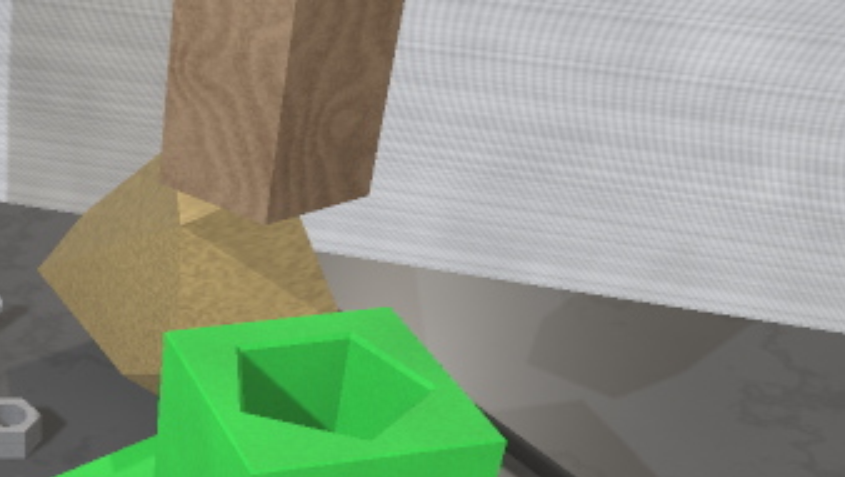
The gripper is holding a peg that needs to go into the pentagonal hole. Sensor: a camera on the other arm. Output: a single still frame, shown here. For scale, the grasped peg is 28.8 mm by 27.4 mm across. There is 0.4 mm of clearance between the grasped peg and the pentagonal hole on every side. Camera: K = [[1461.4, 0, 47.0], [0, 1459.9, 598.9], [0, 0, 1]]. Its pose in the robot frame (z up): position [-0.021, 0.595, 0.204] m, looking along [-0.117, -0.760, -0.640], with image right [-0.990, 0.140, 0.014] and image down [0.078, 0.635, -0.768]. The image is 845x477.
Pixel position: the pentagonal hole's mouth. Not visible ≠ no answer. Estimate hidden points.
(327, 381)
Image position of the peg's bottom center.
(262, 174)
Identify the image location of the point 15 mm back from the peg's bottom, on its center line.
(276, 68)
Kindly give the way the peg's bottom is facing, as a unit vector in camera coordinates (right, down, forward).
[-0.02, 0.75, 0.67]
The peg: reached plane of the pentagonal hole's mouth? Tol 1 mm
no
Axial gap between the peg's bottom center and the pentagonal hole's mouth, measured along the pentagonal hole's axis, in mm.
30.4 mm
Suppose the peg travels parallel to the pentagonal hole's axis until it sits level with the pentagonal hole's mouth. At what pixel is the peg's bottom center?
(241, 363)
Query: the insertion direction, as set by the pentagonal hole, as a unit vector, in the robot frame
[0.00, 0.00, -1.00]
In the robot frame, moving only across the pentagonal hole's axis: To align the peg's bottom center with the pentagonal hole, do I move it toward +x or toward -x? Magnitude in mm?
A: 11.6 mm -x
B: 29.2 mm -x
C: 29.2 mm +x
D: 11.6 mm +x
A
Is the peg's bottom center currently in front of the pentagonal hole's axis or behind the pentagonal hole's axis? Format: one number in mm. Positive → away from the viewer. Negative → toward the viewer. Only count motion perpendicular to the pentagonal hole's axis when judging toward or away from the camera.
2.6
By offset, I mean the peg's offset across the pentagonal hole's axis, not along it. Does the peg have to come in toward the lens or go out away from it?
in
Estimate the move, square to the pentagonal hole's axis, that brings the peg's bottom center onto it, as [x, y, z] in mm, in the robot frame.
[-11.6, 6.7, 0.0]
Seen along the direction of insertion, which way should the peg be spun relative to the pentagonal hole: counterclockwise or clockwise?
It should be spun counterclockwise.
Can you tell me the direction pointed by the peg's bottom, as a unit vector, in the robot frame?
[0.00, -0.04, -1.00]
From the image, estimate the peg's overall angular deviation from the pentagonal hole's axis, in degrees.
2°
